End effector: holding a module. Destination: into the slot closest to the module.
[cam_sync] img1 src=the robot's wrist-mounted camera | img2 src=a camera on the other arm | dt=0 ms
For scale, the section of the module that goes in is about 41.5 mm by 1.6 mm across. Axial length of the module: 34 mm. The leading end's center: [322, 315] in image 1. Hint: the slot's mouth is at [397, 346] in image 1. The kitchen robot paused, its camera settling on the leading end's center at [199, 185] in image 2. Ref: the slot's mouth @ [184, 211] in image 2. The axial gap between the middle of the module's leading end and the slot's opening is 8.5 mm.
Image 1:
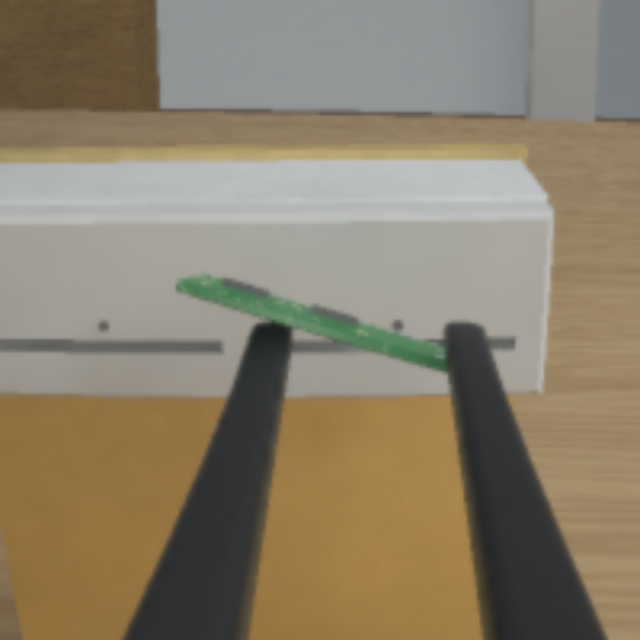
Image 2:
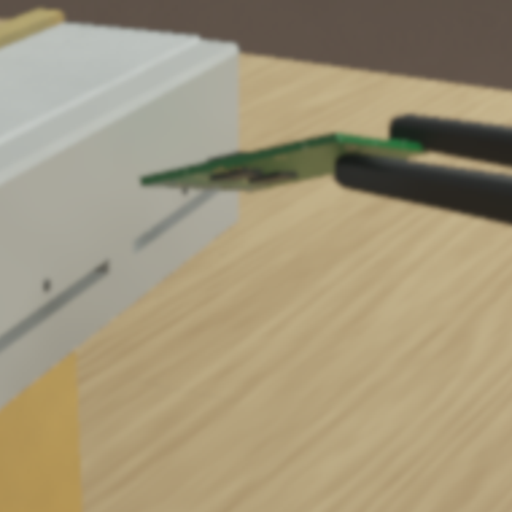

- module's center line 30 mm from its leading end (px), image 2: [363, 148]

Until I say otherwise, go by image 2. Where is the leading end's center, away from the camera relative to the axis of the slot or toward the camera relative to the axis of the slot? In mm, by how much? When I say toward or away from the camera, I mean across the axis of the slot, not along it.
toward, 15.5 mm

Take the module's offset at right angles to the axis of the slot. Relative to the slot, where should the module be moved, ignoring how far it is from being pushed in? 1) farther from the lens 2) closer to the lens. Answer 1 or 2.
1
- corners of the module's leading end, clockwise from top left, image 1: [205, 274], [442, 345], [439, 354], [202, 283]

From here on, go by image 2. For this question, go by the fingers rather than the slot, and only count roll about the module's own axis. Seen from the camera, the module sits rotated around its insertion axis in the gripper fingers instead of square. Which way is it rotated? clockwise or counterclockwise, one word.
clockwise
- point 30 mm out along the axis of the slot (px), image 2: [344, 232]

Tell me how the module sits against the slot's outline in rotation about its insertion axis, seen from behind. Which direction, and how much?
Clockwise, 18 degrees

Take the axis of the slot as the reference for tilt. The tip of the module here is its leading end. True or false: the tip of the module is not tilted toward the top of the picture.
True

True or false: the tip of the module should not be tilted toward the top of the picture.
False

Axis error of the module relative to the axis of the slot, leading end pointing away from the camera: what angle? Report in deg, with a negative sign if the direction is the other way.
6

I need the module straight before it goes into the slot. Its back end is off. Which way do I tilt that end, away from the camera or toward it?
Away from the camera.
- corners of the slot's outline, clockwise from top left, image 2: [133, 240], [229, 172], [229, 185], [134, 254]
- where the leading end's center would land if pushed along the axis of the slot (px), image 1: [322, 296]
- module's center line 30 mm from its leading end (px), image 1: [324, 329]
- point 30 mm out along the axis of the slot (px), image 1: [411, 426]
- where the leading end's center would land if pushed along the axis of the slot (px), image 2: [153, 179]

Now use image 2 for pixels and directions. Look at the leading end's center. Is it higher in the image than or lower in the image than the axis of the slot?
higher

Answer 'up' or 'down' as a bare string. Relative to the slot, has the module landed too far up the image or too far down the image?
up

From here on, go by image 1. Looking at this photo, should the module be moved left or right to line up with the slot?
It should be moved right.

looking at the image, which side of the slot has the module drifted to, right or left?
left
